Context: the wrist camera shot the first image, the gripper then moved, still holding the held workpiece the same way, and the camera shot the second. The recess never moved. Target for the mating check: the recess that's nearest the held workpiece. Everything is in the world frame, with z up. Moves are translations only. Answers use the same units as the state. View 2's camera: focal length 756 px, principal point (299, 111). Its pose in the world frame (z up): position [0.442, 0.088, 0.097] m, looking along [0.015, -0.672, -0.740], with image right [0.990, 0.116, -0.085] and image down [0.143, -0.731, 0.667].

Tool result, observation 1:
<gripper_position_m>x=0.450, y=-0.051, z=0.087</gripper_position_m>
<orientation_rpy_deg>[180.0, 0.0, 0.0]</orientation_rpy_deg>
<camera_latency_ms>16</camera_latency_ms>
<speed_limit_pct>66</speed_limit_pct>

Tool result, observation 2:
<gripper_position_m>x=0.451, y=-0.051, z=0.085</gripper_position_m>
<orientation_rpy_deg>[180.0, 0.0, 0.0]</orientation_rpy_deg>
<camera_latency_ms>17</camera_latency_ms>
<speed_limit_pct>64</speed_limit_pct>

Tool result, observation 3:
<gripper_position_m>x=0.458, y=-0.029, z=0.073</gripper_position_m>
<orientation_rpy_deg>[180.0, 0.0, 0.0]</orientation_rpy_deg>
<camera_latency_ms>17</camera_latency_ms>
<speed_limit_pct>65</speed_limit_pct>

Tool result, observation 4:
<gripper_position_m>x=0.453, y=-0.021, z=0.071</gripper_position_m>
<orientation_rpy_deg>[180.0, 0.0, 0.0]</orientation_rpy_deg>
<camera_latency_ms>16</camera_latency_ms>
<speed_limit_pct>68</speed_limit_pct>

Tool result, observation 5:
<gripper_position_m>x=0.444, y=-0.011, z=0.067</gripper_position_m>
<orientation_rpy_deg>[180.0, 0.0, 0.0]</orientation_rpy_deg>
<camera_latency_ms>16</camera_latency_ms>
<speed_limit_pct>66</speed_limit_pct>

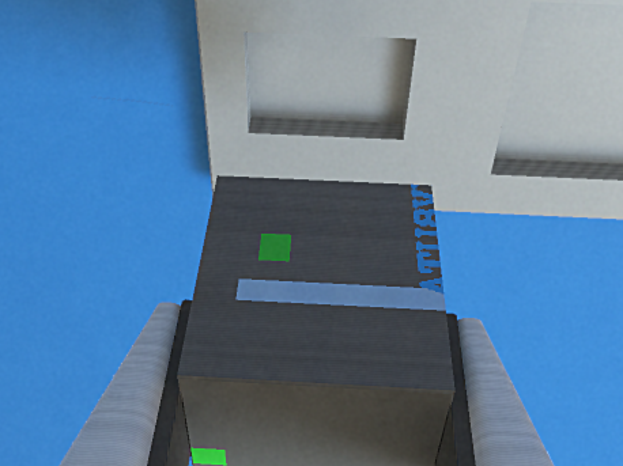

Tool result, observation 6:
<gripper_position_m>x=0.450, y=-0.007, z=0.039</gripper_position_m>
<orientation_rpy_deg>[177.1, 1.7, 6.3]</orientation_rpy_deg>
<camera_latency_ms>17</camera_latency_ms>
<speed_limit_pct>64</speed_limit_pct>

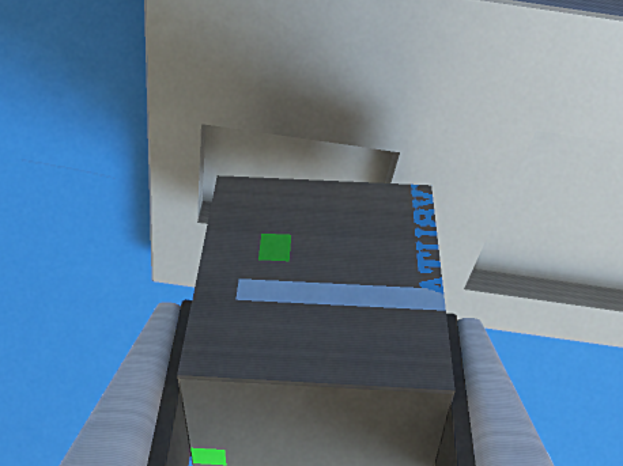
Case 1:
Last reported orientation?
[177.1, 1.7, 6.3]
